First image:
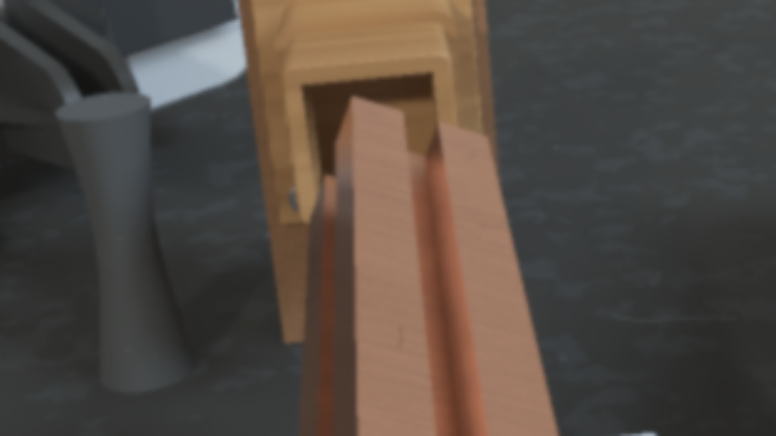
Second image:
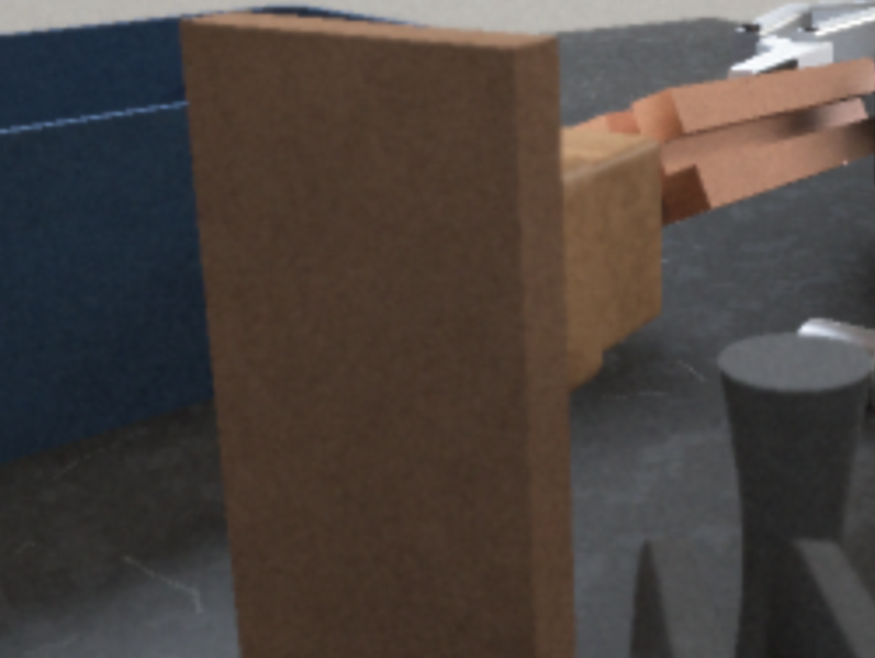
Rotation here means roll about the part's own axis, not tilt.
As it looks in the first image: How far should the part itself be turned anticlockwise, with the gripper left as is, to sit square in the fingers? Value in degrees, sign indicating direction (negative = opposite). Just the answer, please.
+24
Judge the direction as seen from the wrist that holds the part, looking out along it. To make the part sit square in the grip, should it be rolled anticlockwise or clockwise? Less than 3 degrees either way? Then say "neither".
Anticlockwise
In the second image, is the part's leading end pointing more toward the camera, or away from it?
Toward
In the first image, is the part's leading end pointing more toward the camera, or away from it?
Away
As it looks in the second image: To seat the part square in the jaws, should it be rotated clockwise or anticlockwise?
Clockwise
